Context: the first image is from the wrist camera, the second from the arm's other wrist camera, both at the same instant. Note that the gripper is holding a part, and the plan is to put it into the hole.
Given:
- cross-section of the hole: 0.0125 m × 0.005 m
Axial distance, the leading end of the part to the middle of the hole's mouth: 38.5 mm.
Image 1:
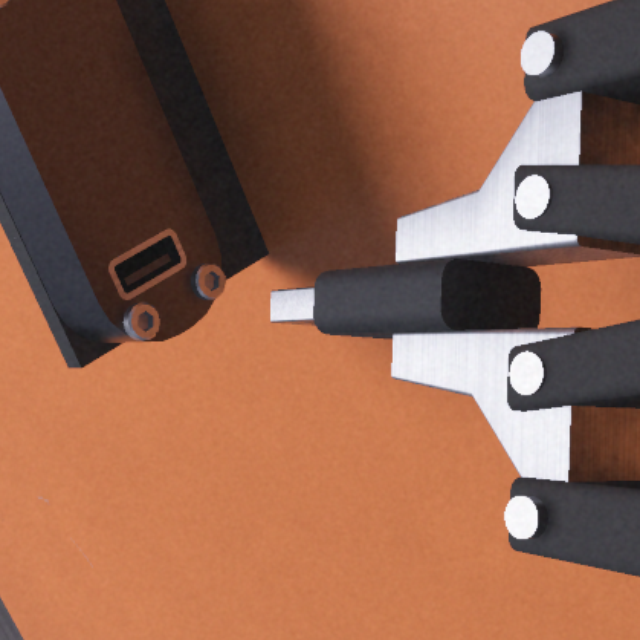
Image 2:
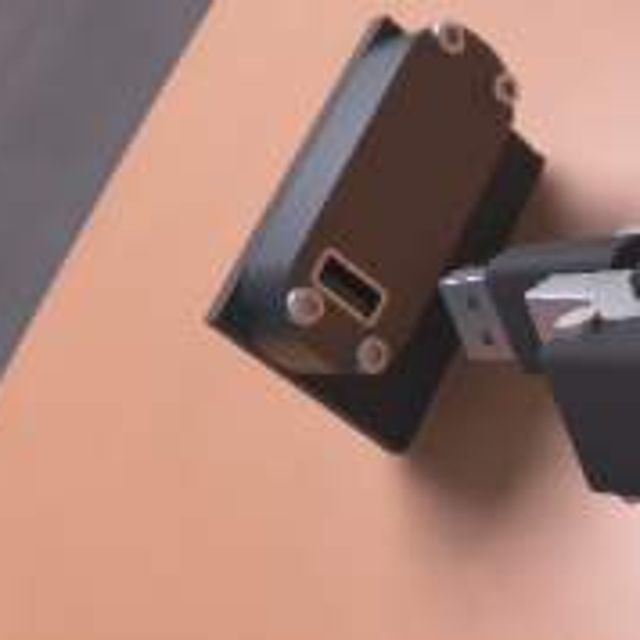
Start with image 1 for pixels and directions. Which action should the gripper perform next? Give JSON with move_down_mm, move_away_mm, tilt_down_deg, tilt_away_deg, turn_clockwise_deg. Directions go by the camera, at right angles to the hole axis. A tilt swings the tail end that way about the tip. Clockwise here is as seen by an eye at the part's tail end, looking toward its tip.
{"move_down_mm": -8.9, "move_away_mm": -0.9, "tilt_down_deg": 0, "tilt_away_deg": 0, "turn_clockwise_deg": -30}

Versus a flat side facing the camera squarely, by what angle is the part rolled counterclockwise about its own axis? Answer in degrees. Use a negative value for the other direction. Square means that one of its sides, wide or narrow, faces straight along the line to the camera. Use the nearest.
-6
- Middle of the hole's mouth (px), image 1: (148, 264)
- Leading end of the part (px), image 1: (303, 309)
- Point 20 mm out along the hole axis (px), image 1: (217, 255)
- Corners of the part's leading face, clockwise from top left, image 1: (269, 290), (336, 296), (335, 327), (268, 322)
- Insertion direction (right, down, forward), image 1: [-0.54, -0.01, 0.84]
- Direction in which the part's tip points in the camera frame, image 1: [-0.54, -0.01, 0.84]
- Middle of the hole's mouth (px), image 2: (349, 287)
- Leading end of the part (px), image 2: (464, 314)
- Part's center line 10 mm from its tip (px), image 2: (511, 312)
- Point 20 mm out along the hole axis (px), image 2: (422, 280)
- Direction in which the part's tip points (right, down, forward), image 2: [-0.54, -0.01, 0.84]
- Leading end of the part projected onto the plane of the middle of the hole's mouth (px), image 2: (315, 323)
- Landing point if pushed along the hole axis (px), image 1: (157, 317)

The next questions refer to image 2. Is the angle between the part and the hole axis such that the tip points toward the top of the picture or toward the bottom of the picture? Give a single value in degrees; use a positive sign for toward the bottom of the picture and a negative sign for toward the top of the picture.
0

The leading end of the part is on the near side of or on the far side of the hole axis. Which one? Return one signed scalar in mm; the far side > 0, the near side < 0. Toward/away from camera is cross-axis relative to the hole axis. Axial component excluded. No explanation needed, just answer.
-7
